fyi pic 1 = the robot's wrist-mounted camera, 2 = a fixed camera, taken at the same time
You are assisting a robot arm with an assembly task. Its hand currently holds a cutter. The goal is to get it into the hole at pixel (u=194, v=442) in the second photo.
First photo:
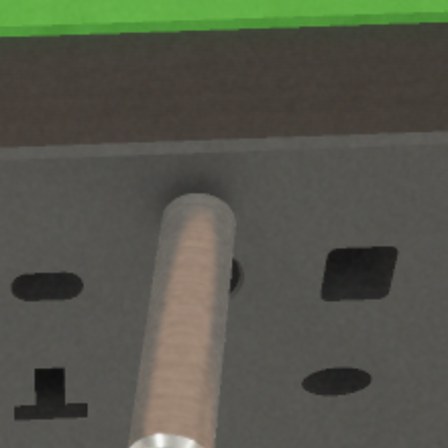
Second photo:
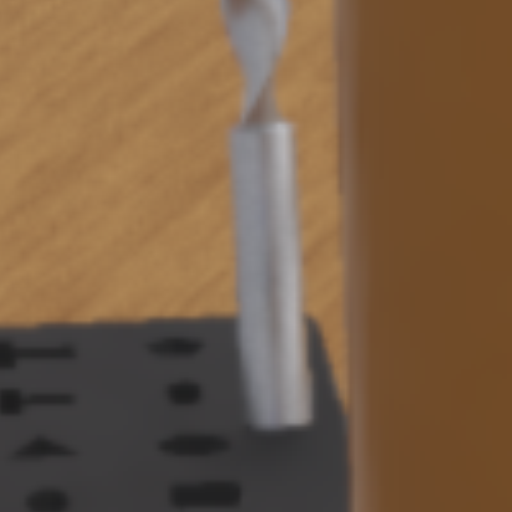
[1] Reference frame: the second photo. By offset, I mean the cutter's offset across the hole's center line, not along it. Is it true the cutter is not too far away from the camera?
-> No

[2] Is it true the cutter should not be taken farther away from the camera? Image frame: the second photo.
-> Yes

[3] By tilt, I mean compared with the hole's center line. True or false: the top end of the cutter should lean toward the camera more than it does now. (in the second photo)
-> True

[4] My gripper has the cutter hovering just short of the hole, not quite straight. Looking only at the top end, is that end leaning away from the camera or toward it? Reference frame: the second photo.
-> Away from the camera.

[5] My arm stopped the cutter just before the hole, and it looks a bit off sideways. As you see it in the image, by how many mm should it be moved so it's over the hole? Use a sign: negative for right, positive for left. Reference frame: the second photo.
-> +10 mm

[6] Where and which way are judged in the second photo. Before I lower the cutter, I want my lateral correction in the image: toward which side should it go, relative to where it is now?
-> The left.

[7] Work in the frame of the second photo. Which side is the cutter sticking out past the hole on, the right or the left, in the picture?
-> right
